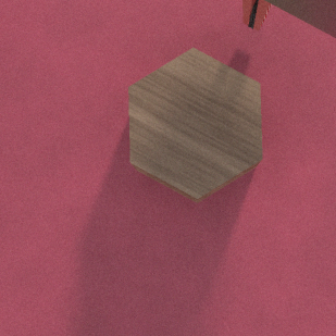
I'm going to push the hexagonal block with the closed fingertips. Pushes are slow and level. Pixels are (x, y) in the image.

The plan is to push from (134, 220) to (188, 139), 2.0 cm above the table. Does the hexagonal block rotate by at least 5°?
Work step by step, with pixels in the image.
In the image, it goes mostly up.
The center of mass is at (195, 128).
The push's line passes through the center of mass.
Pushing up, through the center of mass, slides it with almost no turn.
Answer: No.
